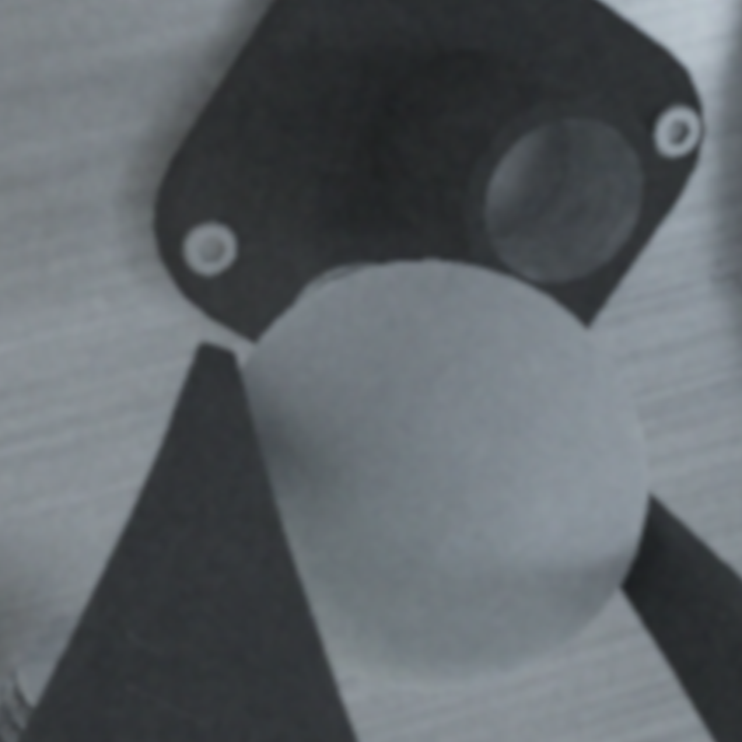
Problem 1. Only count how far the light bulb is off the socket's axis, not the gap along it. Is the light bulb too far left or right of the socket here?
left
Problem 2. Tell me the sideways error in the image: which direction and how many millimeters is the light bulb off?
Left, 16 mm
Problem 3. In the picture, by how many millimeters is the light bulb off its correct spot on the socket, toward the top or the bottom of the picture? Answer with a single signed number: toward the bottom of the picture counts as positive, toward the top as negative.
+9 mm
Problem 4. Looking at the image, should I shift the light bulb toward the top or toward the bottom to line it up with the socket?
Shift it toward the top of the image.
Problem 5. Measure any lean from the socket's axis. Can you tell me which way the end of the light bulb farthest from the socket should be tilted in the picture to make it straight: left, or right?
Right
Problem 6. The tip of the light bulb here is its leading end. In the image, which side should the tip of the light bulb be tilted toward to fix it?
Left
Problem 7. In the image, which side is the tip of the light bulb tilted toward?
Right
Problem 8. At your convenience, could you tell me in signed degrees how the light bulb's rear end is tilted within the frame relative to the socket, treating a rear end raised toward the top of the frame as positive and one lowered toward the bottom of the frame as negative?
+3°
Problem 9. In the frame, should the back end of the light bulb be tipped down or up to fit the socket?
down
